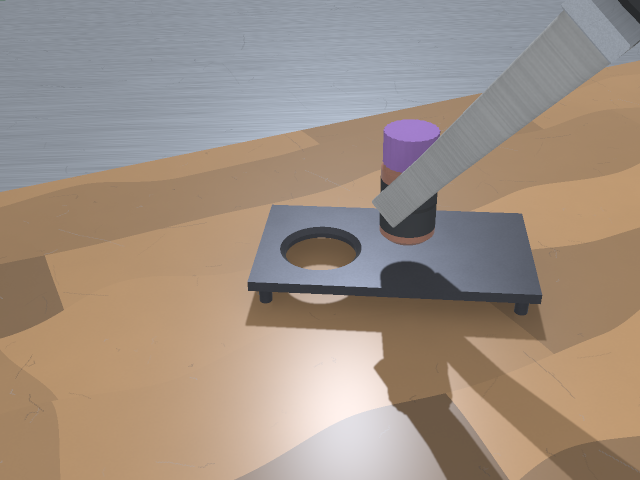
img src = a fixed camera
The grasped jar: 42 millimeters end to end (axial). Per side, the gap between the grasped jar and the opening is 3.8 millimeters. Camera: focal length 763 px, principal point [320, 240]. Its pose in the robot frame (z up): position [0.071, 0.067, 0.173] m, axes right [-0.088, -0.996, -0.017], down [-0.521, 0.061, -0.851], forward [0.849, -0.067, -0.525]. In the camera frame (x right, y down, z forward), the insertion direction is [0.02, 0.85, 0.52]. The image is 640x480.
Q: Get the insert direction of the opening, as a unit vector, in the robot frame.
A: [0.00, 0.00, -1.00]
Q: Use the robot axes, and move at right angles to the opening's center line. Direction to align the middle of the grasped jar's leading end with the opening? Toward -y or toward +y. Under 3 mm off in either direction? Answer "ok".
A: +y
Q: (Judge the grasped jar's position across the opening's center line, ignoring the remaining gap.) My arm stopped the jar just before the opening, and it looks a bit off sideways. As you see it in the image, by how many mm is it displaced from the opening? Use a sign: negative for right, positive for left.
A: -33.1 mm
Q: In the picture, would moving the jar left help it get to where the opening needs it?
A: Yes
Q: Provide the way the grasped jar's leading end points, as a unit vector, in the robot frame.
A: [0.00, 0.00, -1.00]
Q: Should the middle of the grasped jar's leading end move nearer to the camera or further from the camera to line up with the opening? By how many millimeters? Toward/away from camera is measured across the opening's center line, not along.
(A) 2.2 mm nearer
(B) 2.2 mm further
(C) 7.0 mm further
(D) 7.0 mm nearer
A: C
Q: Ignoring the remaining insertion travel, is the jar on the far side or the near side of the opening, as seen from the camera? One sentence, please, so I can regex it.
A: It is on the near side.
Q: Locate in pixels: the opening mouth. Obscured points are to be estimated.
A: [320, 247]
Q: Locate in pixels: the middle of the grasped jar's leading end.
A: [406, 233]
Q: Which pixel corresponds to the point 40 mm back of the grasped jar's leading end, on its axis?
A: [411, 136]
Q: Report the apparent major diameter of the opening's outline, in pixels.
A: 71 px
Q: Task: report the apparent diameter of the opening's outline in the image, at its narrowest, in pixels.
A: 38 px
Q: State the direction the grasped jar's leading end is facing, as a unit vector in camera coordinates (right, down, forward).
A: [0.02, 0.85, 0.52]
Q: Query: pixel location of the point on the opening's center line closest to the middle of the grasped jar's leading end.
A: [320, 223]
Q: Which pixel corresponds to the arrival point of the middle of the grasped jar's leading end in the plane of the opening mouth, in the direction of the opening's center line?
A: [405, 258]
